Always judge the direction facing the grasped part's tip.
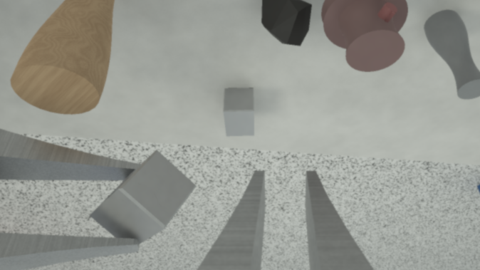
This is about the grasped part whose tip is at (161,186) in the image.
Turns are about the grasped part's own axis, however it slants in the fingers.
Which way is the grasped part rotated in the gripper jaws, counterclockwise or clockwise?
clockwise
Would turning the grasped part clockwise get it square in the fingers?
no
